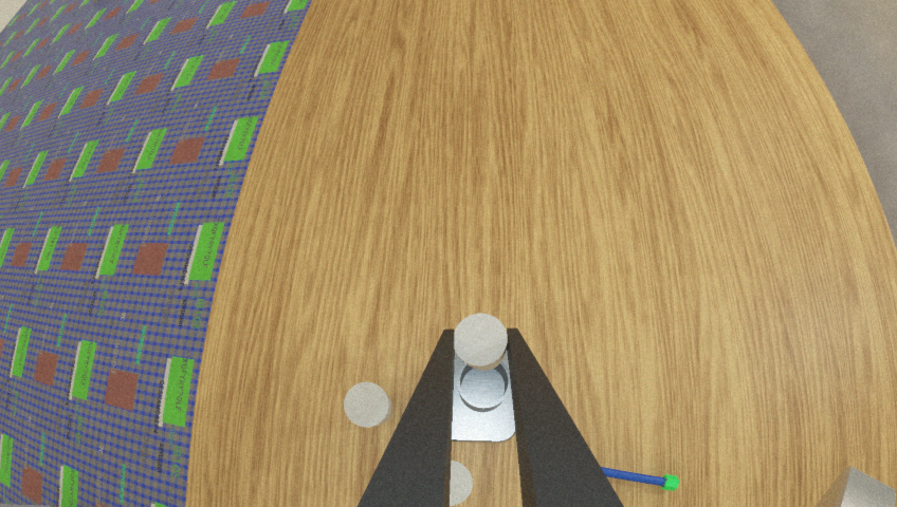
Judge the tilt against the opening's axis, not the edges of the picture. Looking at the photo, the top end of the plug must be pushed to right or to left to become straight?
right
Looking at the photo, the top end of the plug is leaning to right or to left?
left
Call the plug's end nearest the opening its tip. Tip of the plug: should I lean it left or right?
Left.
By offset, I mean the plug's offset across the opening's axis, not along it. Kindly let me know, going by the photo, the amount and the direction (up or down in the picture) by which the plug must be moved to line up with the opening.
Down, 14.0 mm
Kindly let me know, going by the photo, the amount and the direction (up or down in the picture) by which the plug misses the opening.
Up, 14.0 mm
